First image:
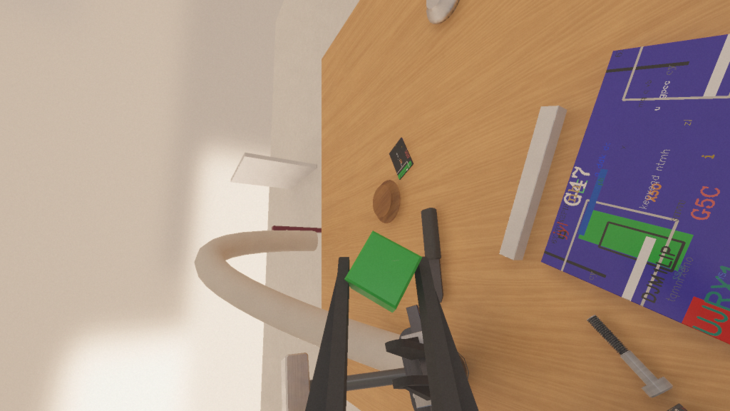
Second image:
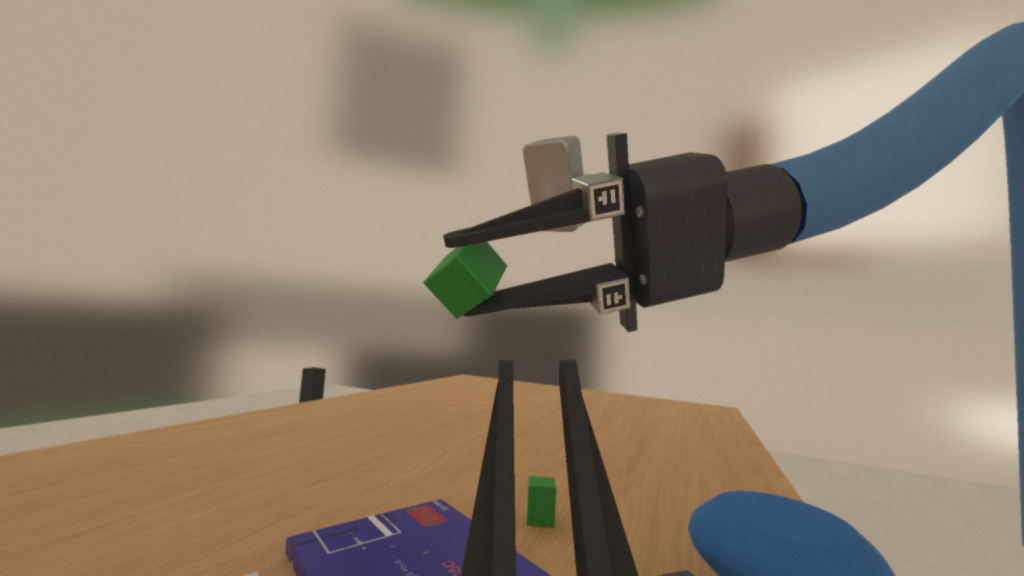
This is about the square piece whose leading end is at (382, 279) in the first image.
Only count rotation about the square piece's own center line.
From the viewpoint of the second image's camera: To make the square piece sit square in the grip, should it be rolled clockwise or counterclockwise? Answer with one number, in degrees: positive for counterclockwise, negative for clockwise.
-30

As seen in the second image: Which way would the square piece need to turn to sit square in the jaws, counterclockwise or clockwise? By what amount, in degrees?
30 degrees clockwise

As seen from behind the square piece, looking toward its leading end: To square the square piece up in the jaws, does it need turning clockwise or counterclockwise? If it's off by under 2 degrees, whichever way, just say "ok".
counterclockwise
